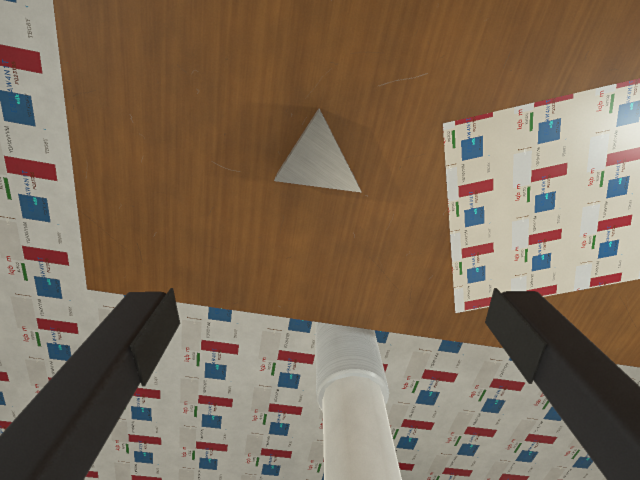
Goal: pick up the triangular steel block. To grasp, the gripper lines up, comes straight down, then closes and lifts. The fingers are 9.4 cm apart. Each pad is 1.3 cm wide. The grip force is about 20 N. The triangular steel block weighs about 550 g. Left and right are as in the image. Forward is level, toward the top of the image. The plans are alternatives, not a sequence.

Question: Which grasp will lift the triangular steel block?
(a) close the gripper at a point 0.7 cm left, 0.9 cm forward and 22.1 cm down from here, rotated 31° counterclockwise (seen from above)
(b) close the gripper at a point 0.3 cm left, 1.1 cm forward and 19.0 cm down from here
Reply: (a)
